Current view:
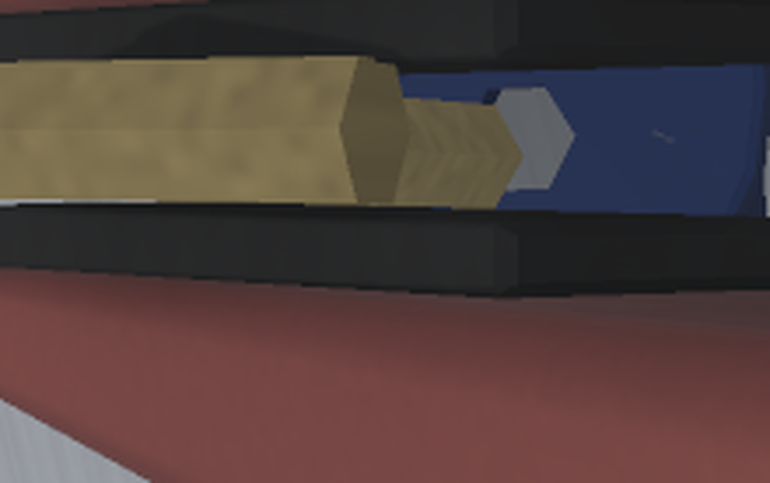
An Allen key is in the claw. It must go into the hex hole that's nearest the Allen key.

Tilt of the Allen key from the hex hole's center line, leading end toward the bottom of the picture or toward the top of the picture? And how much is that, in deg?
Down, 1°

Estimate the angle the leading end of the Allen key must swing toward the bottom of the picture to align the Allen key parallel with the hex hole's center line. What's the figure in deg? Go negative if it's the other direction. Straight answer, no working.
-1

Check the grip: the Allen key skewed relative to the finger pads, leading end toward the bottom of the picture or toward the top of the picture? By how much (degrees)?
Down, 1°

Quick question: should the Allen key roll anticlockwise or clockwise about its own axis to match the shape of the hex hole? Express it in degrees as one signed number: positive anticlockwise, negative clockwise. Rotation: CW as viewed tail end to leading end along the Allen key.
+3

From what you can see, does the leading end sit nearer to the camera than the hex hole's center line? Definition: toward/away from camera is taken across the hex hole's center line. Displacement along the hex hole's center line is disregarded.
Yes

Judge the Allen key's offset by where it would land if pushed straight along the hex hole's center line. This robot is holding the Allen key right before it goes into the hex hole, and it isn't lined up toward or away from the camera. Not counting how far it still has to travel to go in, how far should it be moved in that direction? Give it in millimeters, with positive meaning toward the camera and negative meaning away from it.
-1.2 mm

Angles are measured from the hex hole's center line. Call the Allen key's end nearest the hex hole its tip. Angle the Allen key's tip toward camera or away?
away

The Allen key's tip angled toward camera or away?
toward

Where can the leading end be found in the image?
(470, 156)

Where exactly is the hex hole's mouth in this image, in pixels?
(517, 138)

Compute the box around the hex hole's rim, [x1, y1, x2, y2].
[464, 86, 572, 190]

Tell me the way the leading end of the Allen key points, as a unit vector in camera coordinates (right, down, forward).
[0.59, 0.03, 0.81]

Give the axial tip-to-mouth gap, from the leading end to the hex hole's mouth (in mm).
9.3 mm

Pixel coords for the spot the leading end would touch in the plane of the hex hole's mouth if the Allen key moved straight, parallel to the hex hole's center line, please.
(540, 156)
